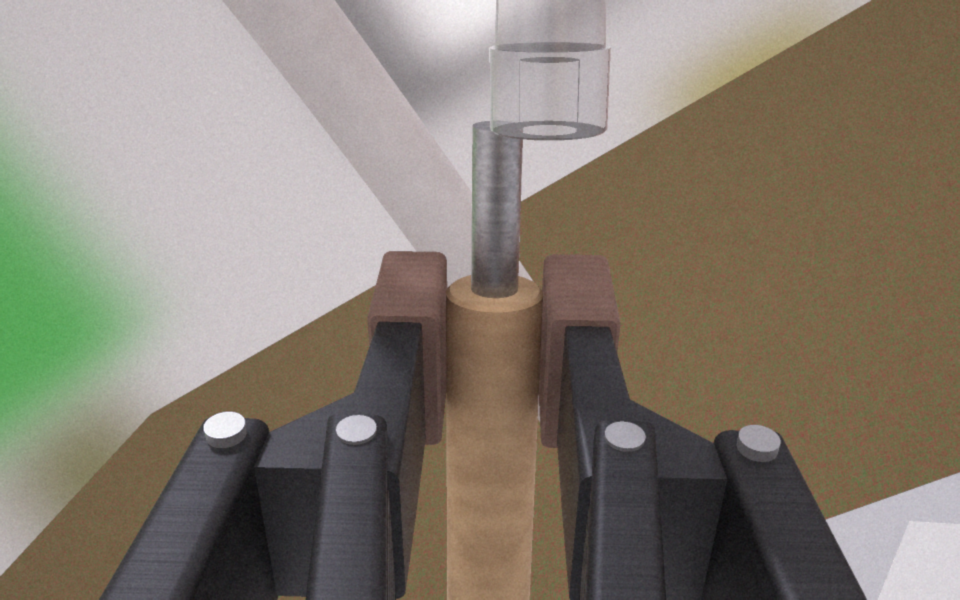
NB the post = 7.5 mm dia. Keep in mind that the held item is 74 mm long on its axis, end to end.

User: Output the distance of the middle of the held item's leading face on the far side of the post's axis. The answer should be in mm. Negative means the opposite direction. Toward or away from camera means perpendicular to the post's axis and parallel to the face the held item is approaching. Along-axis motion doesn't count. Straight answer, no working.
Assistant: -7.1

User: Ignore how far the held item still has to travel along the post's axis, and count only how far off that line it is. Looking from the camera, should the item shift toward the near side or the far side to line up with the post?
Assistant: Far side

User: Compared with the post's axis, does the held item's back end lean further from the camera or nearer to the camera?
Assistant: further

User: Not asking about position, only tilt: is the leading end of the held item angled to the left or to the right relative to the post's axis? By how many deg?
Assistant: 1° right

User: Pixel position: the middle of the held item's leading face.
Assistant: [548, 130]

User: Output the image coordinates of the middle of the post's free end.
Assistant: [497, 125]

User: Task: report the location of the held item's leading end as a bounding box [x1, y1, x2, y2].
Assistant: [490, 120, 607, 140]

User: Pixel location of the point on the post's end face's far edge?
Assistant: [498, 120]

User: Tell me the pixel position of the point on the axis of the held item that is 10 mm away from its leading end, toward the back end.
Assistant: [549, 55]

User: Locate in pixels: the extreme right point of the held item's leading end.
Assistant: [607, 129]

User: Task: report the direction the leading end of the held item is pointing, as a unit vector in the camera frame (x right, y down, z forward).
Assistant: [0.01, 0.93, 0.36]

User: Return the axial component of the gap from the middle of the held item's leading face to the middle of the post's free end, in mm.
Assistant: 1.0

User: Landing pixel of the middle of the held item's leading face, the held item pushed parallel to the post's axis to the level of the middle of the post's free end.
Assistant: [548, 137]

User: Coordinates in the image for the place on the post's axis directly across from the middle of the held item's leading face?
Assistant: [498, 118]
